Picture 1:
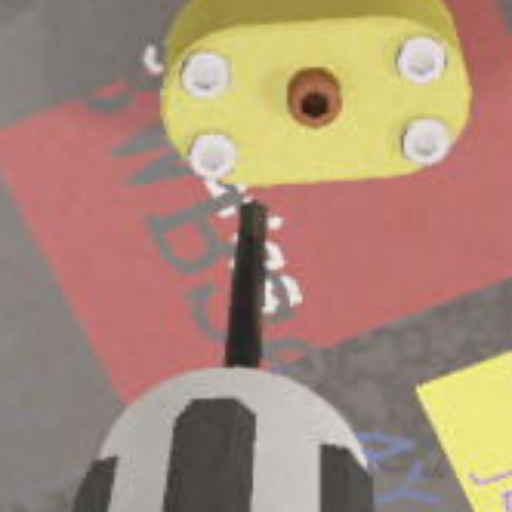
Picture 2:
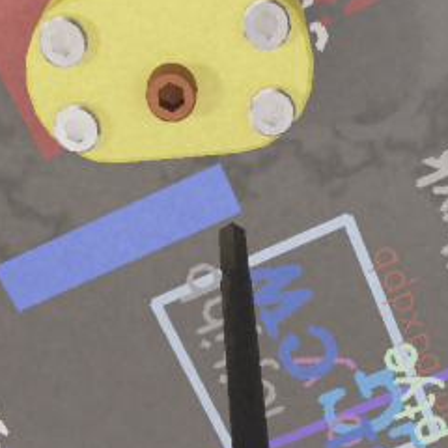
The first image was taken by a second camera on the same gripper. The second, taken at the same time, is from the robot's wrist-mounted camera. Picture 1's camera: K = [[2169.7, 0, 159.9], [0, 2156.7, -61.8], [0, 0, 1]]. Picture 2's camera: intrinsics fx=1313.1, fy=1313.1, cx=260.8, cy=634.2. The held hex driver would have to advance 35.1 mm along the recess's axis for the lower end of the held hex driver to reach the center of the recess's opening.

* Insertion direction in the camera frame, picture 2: [-0.02, -0.60, 0.80]
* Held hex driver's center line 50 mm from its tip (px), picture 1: [235, 454]
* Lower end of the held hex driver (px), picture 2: [231, 235]
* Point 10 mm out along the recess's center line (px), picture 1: [318, 142]
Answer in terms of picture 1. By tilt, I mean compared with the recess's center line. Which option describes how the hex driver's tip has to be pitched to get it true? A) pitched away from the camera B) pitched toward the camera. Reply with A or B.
B
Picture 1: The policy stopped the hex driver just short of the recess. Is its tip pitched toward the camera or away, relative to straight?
Its tip is pitched away from the camera.
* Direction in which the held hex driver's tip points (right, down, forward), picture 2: [-0.06, -0.68, 0.73]
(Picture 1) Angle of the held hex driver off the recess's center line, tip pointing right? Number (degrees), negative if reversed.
+1.7
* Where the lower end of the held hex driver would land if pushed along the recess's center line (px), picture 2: [230, 133]
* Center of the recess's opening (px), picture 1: [314, 105]
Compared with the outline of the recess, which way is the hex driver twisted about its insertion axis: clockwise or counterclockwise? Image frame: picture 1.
It's twisted clockwise.
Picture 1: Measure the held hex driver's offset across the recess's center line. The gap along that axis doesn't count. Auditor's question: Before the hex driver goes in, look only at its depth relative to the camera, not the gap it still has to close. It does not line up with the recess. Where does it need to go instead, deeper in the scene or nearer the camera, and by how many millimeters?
Deeper in the scene, 4.7 mm
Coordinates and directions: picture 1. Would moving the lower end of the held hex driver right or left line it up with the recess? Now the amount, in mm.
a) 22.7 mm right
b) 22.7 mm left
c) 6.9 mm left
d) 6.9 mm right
d
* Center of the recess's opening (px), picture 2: [171, 97]
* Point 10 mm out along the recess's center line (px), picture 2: [168, 121]
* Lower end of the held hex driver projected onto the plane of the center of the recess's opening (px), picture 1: [251, 69]
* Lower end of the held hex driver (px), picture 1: [253, 212]
